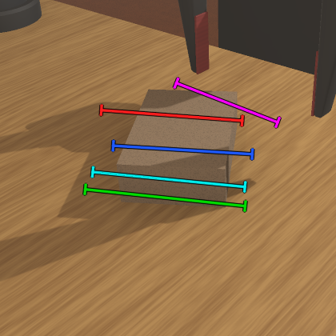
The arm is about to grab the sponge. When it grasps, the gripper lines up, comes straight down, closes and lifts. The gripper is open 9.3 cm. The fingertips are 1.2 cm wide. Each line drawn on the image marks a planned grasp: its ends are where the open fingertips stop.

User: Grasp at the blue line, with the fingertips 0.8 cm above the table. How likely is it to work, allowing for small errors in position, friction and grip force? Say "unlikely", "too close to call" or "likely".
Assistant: likely
